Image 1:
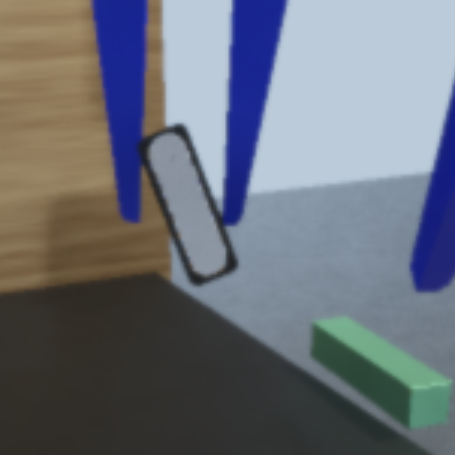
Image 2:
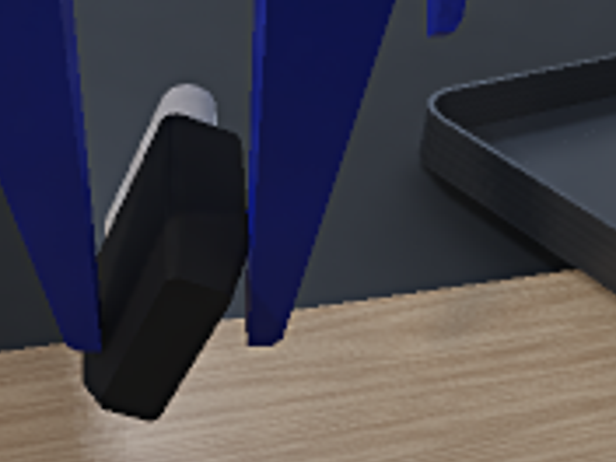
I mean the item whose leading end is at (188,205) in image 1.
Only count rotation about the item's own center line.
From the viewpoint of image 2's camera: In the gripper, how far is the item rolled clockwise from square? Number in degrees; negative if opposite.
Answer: 24
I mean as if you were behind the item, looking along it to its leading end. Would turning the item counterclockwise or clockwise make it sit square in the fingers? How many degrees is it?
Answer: counterclockwise, 24°
